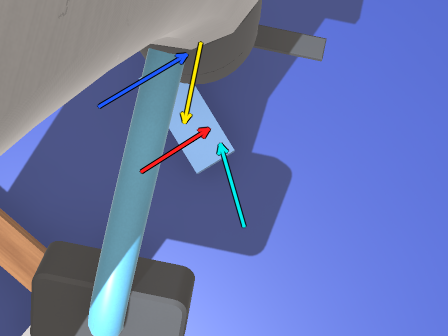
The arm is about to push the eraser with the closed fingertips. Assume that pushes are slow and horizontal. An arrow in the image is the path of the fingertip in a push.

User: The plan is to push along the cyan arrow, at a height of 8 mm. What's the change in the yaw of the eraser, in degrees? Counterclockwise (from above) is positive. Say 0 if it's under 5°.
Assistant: 13
